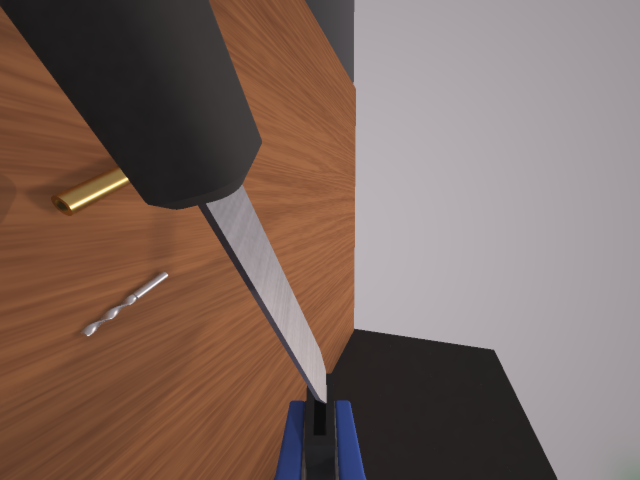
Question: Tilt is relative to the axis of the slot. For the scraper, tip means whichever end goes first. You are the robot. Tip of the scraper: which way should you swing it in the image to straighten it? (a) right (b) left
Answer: b
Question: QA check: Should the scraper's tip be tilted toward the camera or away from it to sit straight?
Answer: The tip should be tilted 4° toward the camera.
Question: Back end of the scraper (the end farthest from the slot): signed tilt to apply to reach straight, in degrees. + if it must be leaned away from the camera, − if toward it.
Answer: 4°
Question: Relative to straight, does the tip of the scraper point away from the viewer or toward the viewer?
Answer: away
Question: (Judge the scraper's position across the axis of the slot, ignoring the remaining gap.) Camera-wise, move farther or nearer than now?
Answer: Nearer
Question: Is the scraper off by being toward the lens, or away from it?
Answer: Away from the lens, 1.1 mm.
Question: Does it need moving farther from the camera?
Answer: No.
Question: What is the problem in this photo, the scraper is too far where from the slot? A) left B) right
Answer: B
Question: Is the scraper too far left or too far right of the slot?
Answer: right
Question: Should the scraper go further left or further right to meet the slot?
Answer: left
